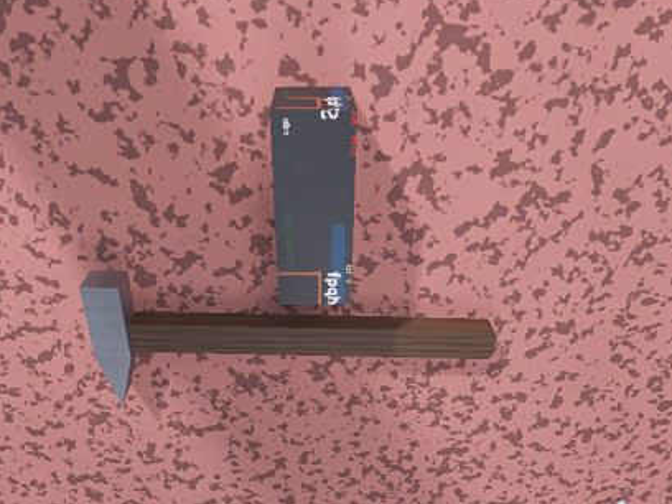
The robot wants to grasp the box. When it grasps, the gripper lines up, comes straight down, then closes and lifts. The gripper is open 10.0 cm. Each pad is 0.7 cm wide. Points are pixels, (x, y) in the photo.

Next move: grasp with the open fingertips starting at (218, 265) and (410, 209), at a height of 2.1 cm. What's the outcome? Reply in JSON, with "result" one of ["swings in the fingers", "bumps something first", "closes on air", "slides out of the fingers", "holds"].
{"result": "holds"}
